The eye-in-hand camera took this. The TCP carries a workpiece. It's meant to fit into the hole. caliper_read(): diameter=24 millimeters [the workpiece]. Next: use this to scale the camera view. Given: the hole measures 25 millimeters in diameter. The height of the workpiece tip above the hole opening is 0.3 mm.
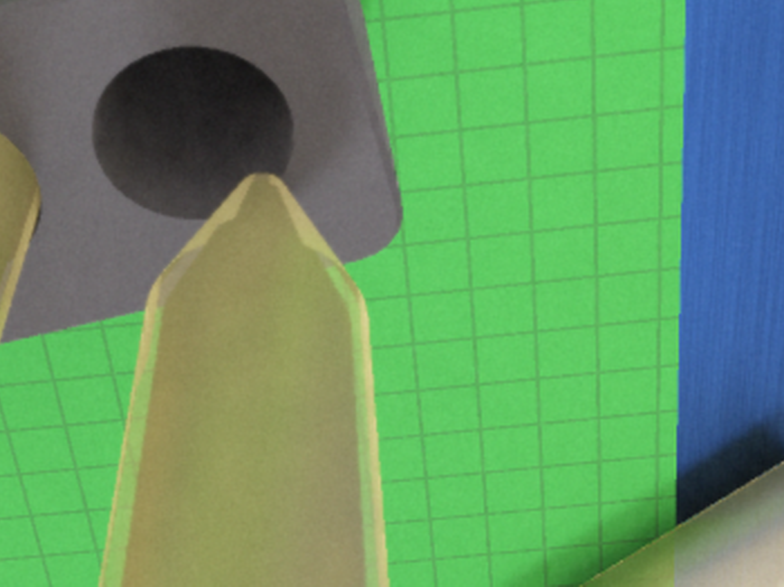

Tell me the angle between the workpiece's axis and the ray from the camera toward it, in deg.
39°

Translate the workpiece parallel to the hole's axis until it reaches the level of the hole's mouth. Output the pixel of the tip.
(262, 190)

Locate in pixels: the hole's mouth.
(193, 135)

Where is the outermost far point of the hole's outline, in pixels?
(190, 219)

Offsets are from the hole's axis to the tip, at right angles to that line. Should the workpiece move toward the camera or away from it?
toward

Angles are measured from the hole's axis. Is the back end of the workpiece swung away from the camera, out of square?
Yes

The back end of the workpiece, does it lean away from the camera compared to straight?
Yes

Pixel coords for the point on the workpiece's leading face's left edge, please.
(238, 191)

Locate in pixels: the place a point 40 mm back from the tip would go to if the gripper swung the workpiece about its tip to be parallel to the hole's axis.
(264, 457)

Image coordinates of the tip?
(262, 192)

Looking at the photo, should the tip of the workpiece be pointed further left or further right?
It should be pointed further left.

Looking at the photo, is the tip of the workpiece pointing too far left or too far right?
It's pointing too far right.

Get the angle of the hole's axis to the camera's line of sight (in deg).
33°

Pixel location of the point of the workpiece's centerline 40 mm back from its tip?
(249, 474)

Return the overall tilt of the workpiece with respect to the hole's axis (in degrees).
4°
